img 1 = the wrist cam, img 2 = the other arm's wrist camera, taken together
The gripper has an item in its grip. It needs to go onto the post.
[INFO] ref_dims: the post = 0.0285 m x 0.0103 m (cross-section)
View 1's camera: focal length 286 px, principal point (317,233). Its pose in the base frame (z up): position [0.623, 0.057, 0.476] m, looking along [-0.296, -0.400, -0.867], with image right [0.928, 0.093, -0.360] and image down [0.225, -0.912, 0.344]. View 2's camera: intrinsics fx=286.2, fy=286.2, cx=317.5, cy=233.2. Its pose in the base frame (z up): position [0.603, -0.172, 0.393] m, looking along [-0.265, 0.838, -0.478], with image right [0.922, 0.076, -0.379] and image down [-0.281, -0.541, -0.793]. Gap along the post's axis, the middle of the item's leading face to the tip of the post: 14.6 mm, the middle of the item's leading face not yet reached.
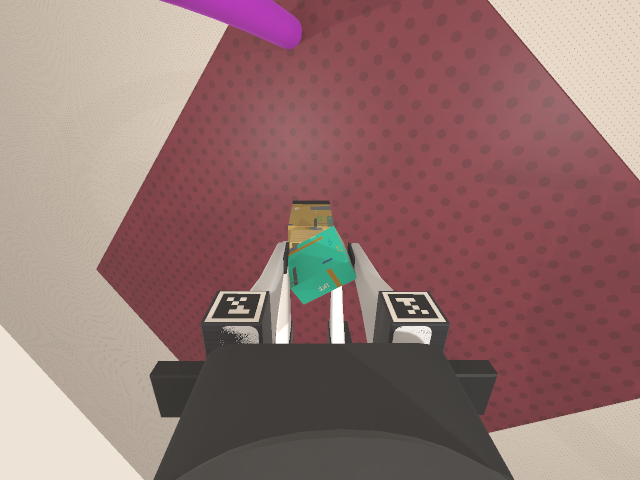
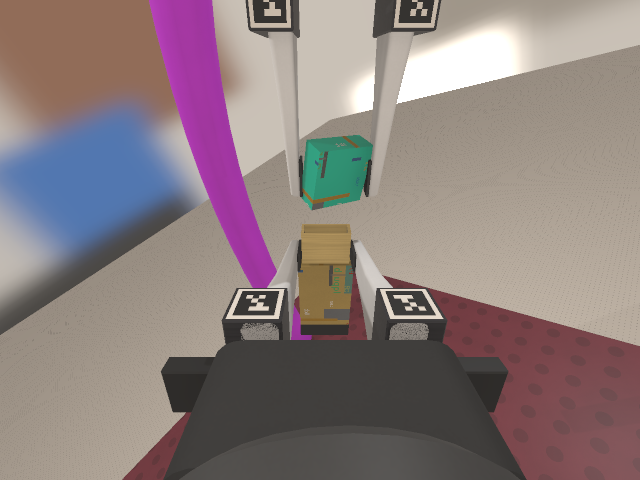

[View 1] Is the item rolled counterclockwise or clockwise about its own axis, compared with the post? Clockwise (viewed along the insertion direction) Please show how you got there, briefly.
Across its leading end, its midline runs from (292,257) to (338,233)
Matched to the post, that would run from (288,247) to (341,244)
So it's rolled about 29° counterclockwise
=> counterclockwise

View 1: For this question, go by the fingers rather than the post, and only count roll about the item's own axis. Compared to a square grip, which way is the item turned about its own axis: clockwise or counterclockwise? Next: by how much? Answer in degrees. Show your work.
Across its leading end, its midline runs from (292,257) to (338,233)
Square in the fingers, that would run from (288,247) to (341,244)
So it's rolled about 29° counterclockwise
=> counterclockwise, 29°

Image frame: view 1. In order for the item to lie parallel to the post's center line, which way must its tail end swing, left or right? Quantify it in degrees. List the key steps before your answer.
Leading end at (315,246)
30 mm back along its center line: (323,277)
If it were straight, that would be at (315,271)
The difference has a component of 7.3 px right
At about 1.91 px/mm, that's 7.3 / 1.91 = 3.8 mm
Its tail end leans asin(3.8 / 30) = 7° that way, so its leading end points left
=> left, 7°

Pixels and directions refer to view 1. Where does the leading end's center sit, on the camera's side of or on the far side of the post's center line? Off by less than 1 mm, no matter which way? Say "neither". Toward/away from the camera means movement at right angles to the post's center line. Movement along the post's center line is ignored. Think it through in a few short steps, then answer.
View 1: leading end at (315,246), post at (310,249)
View 2: leading end at (330,198), post at (325,228)
Let g be the gap along the axis, d the offset away from view 1's camera, and s the offset to the right in view 1
s ≈ 2.8 mm
In view 1 it looks -2.1 mm out along the axis: 0.45 g + 0.89 d - 0.01 s = -2.1
In view 2 it looks 17.6 mm out along the axis: 0.85 g - 0.53 d + 0.03 s = 17.6
Solving: g = 14.6 mm, d = -9.7 mm
=> camera's side

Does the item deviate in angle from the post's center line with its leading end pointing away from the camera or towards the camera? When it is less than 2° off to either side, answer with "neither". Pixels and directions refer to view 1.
towards

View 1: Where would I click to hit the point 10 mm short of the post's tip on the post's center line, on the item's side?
(310,256)

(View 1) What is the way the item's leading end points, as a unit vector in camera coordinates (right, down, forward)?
[-0.15, -0.52, 0.84]

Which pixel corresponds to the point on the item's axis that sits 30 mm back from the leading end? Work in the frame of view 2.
(339,150)

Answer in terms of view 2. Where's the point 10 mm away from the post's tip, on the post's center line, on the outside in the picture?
(326,213)

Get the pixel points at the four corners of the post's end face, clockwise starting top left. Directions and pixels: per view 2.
(301,224), (349,224), (351,233), (301,233)

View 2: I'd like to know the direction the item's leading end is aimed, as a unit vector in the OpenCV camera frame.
[-0.13, 0.75, 0.65]

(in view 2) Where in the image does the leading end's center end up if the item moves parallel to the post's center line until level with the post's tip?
(329,220)

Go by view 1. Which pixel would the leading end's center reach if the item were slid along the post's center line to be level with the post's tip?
(315,236)
